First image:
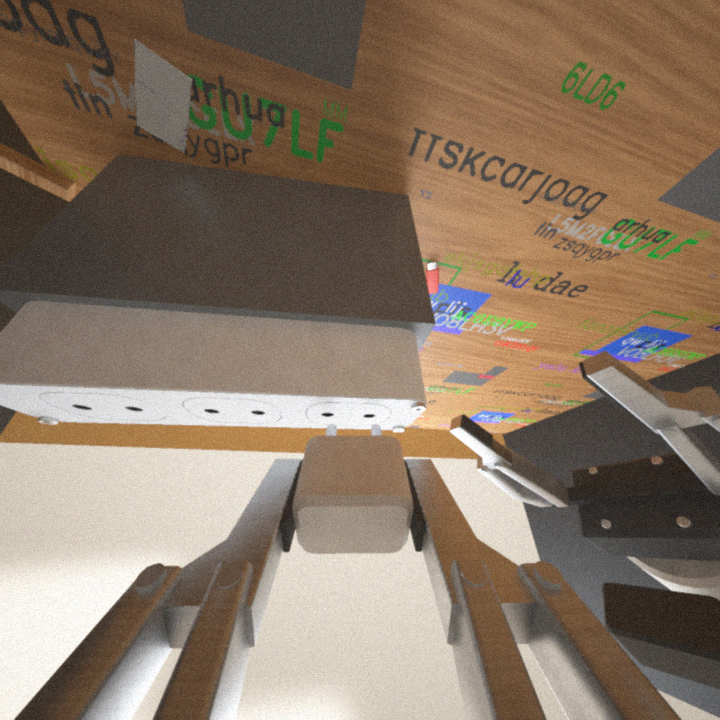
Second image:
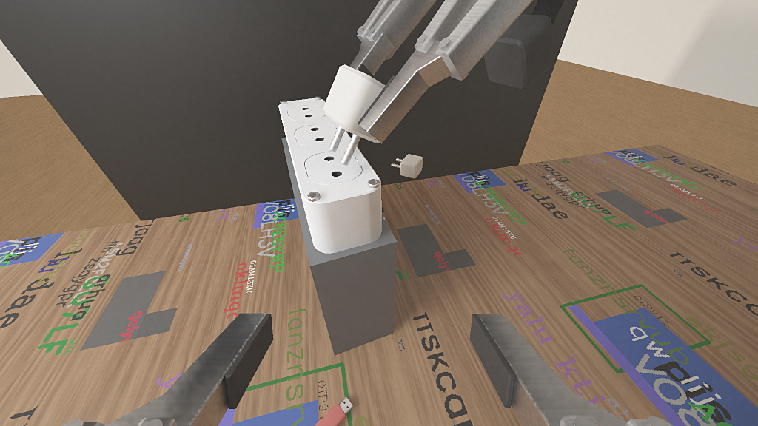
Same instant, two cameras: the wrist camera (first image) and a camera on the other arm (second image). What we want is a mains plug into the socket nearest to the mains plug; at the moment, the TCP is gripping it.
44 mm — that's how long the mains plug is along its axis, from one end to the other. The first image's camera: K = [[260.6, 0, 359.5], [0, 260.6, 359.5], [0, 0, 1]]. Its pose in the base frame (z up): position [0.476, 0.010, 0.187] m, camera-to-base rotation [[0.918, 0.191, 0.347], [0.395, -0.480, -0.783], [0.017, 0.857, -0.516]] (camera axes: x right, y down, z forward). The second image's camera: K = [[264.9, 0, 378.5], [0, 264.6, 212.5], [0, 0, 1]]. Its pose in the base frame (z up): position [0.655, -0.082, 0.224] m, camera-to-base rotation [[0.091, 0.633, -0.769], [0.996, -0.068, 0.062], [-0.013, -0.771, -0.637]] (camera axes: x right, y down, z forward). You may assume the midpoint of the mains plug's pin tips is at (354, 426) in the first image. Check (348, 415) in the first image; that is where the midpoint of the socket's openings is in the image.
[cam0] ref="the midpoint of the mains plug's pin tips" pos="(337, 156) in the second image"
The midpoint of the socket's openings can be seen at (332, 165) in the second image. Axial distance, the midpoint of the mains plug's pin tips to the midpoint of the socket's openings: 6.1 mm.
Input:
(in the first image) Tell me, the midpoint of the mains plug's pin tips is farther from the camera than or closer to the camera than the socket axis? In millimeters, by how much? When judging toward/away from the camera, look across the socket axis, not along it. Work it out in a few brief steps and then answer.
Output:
The first image: tip at (354, 426), socket at (348, 415)
The second image: tip at (337, 156), socket at (332, 165)
Let g be the gap along the axis, d the offset away from the first image's camera, and s the offset to the right in the first image
s ≈ 2.4 mm
In the first image it looks 4.8 mm out along the axis: 0.95 g + 0.33 d = 4.8
In the second image it looks 3.4 mm across the axis (right is positive): -0.96 d + 0.26 s = 3.4
Solving: g = 6.1 mm, d = -2.9 mm
Answer: closer, 2.9 mm
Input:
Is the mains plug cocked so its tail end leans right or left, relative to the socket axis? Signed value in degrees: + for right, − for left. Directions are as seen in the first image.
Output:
-1
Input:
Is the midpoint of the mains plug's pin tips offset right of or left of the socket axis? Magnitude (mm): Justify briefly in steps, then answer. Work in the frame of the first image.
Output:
Tip at (354, 426), socket at (348, 415)
Gap along the axis ≈ 6.1 mm
Pushed straight in, it lands at (353, 413)
Its miss has a component of 5.3 px right
Scale that way ≈ 2.23 px/mm
Offset = 5.3 / 2.23 = 2.4 mm
Answer: right, 2.4 mm
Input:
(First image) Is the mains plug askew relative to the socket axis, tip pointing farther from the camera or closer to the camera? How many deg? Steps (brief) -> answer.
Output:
If it were straight, the mains plug would be seen about 73° from end-on
It's seen about 41° from end-on
Its tail end leans 73 - 41 = 32° closer to the camera, so its tip points farther from the camera
Answer: farther, 32°
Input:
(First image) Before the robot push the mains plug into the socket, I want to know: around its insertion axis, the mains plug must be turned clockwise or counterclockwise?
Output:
Clockwise
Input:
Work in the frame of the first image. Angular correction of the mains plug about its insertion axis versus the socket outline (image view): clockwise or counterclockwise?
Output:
clockwise
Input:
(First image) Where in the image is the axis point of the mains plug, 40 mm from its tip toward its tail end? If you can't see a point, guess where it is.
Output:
(353, 518)
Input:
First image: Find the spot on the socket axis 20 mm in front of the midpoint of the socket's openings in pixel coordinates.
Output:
(348, 462)
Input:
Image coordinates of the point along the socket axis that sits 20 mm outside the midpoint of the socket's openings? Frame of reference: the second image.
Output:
(328, 132)
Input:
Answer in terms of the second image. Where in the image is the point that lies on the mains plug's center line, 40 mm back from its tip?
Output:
(369, 86)
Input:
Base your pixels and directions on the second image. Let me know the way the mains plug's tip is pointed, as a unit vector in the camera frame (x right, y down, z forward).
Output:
[-0.45, 0.82, 0.35]
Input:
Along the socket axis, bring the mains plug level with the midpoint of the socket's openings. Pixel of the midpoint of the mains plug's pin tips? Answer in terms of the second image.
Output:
(338, 166)
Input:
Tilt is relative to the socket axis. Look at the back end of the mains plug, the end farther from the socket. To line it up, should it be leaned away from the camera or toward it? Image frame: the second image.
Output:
Toward it
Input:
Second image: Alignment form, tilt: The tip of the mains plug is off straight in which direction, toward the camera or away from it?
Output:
The tip is off straight by 11° toward the camera.
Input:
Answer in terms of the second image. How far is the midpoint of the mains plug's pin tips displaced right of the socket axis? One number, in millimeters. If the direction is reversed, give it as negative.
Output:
3.5
